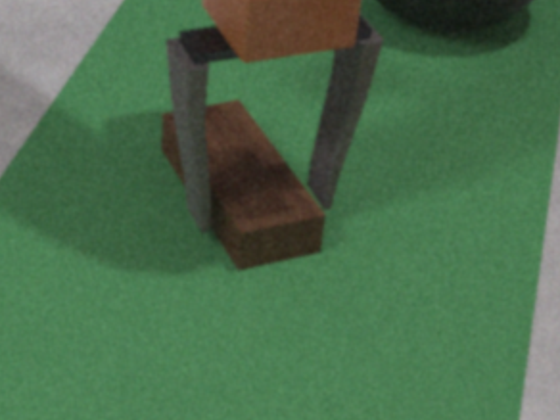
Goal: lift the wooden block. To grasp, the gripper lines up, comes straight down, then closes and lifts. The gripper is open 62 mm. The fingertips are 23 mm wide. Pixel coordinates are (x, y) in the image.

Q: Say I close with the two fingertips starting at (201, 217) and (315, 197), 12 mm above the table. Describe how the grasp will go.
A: It's held firmly, and lifts cleanly.
